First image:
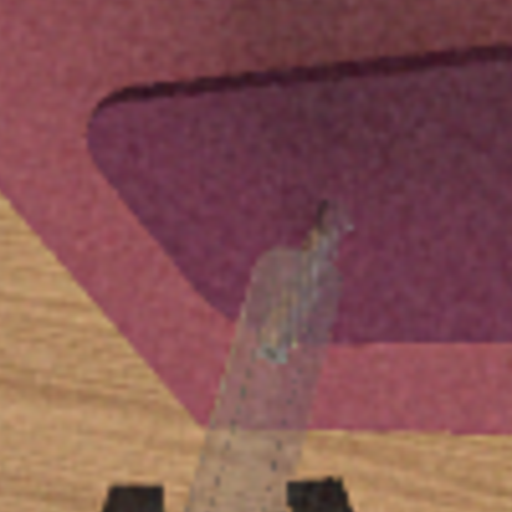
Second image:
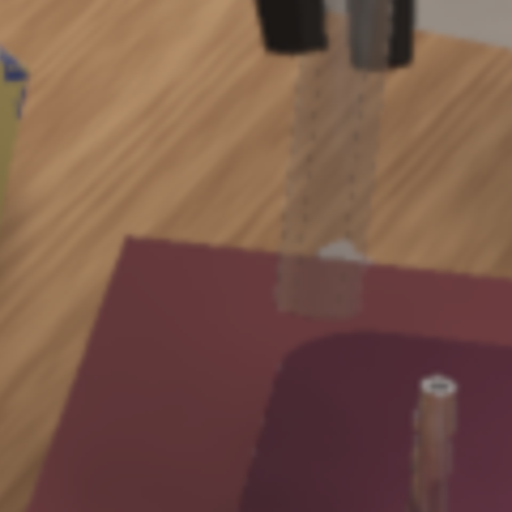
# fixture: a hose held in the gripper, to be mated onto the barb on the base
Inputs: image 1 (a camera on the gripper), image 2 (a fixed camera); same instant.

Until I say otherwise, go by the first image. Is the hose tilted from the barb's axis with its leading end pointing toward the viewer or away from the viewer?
away
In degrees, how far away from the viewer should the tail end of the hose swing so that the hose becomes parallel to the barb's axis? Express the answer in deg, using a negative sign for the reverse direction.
7
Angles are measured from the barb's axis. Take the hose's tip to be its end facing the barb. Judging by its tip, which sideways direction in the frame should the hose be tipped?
Right
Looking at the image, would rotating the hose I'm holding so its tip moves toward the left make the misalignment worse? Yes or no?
Yes
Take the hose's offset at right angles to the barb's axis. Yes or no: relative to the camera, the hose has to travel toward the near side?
No
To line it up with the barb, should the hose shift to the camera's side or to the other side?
the other side
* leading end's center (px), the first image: (299, 274)
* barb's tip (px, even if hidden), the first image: (271, 354)
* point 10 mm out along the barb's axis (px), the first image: (235, 432)
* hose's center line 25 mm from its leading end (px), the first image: (242, 488)
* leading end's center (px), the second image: (317, 307)
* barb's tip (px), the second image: (438, 386)
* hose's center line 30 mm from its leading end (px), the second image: (346, 22)
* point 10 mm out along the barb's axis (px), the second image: (447, 297)
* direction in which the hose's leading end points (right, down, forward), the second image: [-0.08, 0.93, 0.35]
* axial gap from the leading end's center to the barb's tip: 0.8 mm
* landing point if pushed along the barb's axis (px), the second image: (316, 314)
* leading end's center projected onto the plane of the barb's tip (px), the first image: (302, 267)
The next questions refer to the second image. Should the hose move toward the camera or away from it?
toward
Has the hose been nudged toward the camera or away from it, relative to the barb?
Away from it
